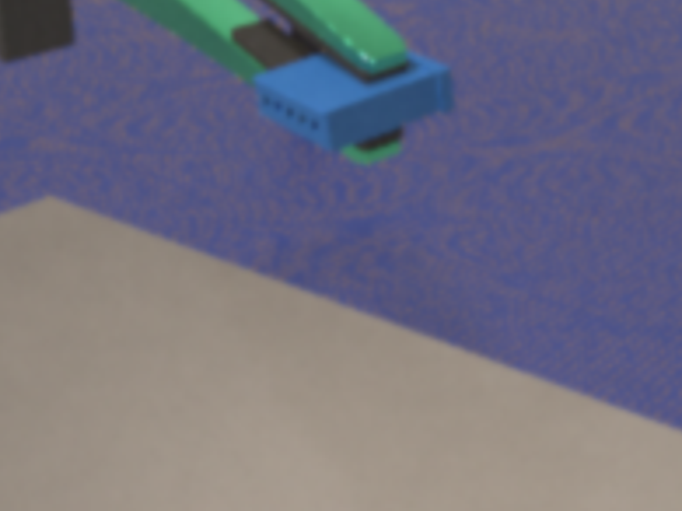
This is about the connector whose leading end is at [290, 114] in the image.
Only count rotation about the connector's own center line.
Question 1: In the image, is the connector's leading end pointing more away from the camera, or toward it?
toward
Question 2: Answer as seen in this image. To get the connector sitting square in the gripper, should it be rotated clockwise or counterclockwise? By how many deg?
clockwise, 13°
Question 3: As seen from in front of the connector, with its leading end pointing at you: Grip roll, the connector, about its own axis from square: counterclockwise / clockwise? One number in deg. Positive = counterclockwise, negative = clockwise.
13
